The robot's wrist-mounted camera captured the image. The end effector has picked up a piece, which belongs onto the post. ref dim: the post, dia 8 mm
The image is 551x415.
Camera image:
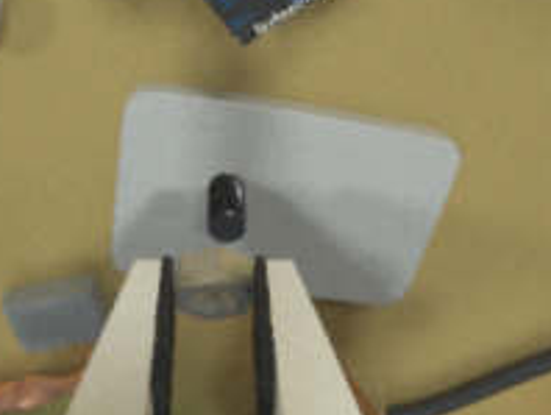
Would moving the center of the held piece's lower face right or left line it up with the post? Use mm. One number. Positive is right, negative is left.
3
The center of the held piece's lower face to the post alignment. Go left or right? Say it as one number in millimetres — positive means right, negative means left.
3
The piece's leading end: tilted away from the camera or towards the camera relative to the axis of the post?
Towards
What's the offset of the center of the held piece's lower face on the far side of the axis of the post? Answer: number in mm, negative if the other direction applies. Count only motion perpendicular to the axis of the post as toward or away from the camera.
-4
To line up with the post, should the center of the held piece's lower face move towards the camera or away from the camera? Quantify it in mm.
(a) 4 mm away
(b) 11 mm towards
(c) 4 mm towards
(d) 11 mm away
a
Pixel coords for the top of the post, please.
[227, 228]
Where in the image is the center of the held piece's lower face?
[213, 267]
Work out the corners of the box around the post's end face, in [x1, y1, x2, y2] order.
[207, 212, 246, 243]
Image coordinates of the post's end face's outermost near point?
[227, 212]
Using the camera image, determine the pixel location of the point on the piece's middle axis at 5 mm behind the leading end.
[213, 292]
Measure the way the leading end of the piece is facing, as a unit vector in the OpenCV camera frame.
[-0.01, -0.90, 0.44]
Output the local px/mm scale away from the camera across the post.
4.1
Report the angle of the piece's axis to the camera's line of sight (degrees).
59.9°
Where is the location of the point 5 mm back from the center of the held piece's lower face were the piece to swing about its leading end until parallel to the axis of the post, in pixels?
[213, 286]
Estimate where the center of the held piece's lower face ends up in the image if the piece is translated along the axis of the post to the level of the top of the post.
[213, 213]
